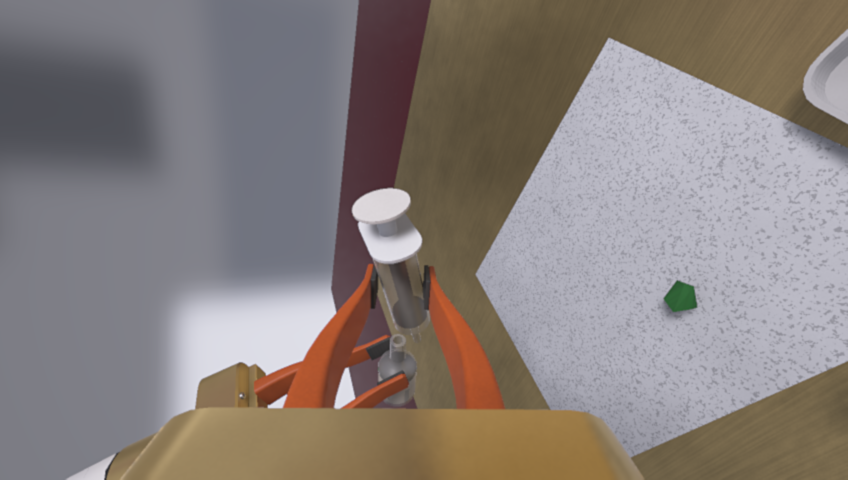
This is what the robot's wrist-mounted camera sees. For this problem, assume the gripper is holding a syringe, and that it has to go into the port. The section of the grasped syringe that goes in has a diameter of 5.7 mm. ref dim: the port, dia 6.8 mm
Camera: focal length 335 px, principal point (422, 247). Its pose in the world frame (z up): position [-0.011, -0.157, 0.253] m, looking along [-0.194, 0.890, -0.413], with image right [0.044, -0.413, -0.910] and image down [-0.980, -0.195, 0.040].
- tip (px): (417, 340)
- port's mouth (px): (398, 340)
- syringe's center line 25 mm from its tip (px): (410, 314)
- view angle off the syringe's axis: 36 degrees
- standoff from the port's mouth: 20.7 mm
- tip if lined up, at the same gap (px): (398, 320)
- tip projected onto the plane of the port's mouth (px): (416, 360)
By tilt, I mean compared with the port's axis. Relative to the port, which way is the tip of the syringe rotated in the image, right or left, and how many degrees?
Right, 12 degrees
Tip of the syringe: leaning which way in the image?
Right
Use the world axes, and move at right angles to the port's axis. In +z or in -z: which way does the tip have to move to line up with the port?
+z
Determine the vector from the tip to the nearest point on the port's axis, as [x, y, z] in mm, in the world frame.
[6.8, 18.2, 6.2]
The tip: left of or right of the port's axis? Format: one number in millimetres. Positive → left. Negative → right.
-12.8
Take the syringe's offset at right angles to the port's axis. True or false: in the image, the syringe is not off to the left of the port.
True
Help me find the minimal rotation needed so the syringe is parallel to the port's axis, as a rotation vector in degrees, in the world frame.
[5, 11, -1]
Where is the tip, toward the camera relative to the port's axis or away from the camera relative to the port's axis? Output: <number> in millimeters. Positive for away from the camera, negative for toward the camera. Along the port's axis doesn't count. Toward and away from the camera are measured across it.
-15.8
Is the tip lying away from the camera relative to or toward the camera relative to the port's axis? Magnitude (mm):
15.8 mm toward
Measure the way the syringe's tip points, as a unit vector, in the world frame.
[-0.86, 0.35, -0.36]
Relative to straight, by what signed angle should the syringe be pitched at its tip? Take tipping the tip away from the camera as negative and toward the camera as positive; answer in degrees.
+3°
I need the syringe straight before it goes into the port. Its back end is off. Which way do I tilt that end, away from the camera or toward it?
Away from the camera.
